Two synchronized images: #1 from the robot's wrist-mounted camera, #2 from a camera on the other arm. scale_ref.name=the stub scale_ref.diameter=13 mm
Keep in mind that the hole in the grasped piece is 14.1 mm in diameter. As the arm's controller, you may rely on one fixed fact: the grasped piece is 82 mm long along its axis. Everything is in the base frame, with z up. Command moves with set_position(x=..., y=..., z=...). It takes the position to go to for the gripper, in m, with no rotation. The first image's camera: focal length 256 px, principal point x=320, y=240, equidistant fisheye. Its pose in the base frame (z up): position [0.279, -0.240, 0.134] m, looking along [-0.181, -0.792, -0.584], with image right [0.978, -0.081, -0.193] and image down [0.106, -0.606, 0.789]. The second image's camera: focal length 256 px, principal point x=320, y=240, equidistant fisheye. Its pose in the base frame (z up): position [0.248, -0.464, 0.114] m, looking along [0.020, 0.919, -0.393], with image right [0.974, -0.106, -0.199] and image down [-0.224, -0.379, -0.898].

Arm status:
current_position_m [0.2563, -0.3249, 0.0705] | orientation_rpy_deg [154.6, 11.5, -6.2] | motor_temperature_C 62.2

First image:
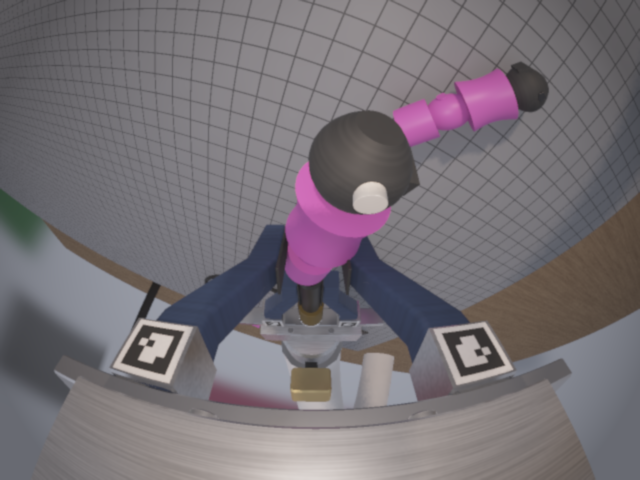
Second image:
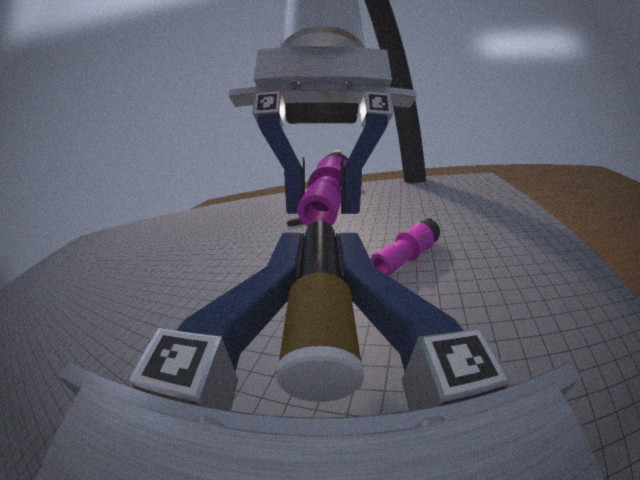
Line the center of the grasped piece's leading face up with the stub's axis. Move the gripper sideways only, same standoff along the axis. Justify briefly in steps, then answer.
Now at [0.2563, -0.3249, 0.0705]
Move by [0.0012, 0.0000, -0.0021]
x: 0.2563 + 0.0012 = 0.2575
y: -0.3249 + 0.0000 = -0.3249
z: 0.0705 - 0.0021 = 0.0684
Answer: set_position(x=0.2575, y=-0.3249, z=0.0684)

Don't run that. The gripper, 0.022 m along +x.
set_position(x=0.2783, y=-0.3249, z=0.0705)
